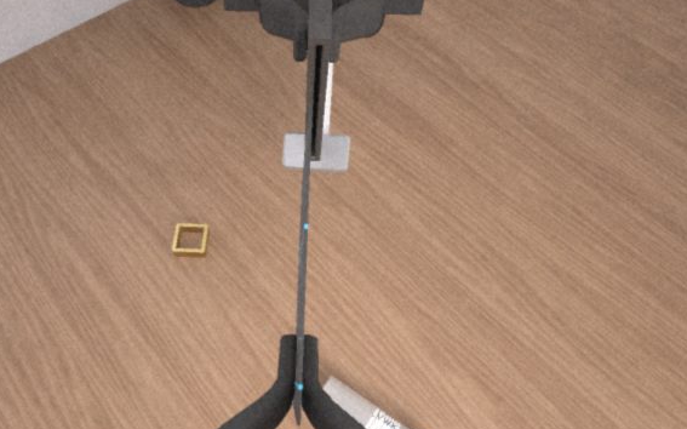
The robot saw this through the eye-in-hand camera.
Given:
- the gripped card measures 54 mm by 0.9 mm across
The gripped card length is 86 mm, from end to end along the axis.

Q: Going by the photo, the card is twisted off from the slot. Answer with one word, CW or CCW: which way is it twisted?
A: CW
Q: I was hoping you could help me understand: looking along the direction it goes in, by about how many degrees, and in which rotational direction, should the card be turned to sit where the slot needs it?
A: 2° counterclockwise
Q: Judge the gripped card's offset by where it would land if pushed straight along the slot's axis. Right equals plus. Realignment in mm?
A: 3 mm
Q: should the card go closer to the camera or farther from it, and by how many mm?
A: farther from the camera, 2 mm
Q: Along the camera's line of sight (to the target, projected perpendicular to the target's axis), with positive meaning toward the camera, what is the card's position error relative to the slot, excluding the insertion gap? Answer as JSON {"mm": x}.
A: {"mm": 2}
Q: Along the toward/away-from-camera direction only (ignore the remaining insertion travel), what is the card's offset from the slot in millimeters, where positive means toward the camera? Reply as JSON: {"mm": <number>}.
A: {"mm": 2}
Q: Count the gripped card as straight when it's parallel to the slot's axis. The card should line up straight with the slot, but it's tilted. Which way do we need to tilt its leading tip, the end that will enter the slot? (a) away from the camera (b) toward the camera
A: a
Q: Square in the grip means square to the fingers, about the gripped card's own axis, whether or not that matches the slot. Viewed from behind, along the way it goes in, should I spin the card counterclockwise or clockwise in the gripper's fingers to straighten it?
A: counterclockwise
